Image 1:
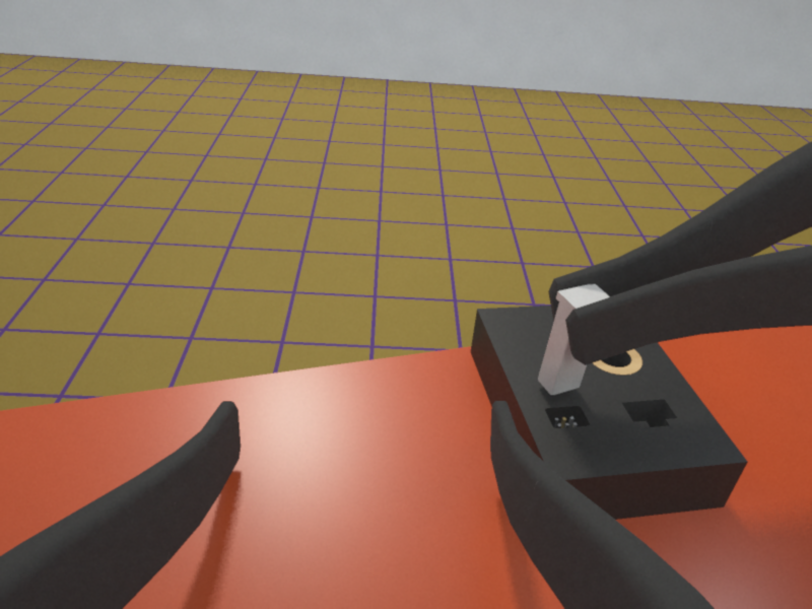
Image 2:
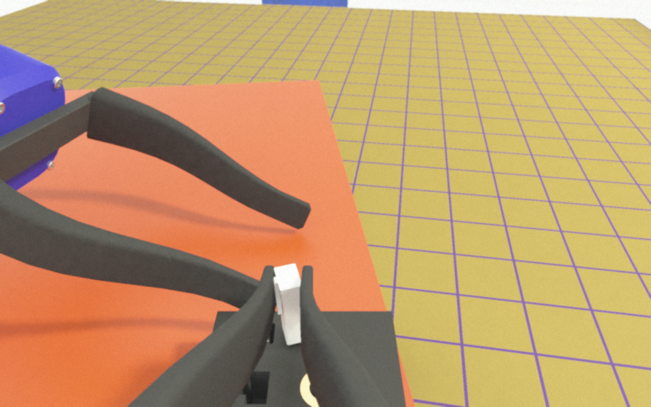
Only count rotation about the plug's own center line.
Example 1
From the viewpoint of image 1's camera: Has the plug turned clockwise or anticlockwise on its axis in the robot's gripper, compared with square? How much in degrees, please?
Anticlockwise, 15°
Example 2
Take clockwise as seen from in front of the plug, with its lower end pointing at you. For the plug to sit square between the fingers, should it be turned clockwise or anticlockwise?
Anticlockwise
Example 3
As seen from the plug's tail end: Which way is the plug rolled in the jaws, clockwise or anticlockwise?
Anticlockwise
